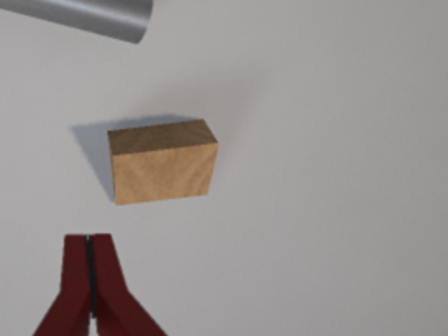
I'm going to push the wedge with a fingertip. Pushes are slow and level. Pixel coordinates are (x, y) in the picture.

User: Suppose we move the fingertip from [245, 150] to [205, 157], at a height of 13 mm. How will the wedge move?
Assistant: It slides along with almost no turn.
